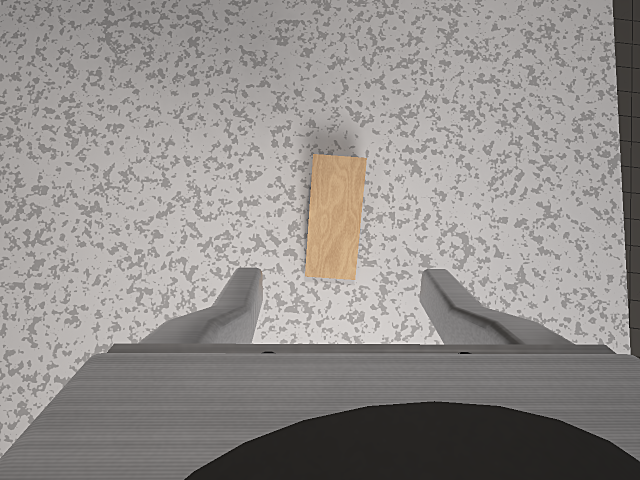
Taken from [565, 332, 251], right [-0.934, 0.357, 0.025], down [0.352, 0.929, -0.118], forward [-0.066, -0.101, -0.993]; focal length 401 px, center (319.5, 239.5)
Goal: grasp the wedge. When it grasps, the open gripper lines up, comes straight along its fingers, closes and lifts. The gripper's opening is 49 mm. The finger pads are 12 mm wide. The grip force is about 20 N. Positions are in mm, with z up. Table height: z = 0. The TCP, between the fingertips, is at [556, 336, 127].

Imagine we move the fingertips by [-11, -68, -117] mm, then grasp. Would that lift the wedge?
No

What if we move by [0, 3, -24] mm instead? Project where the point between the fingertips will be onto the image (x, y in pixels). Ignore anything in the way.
[339, 294]

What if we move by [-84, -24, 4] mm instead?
[560, 121]
